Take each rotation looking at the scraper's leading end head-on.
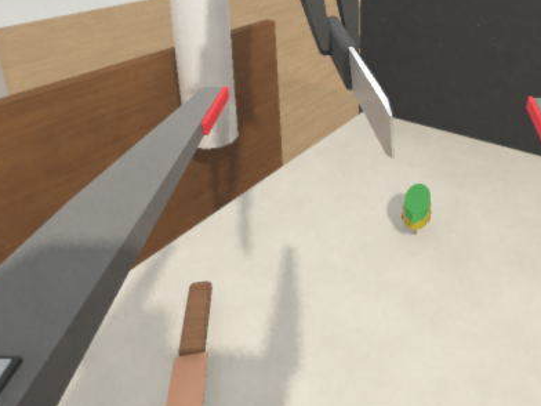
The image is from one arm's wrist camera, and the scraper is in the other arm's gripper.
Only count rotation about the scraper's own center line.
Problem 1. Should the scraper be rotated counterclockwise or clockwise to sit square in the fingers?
clockwise
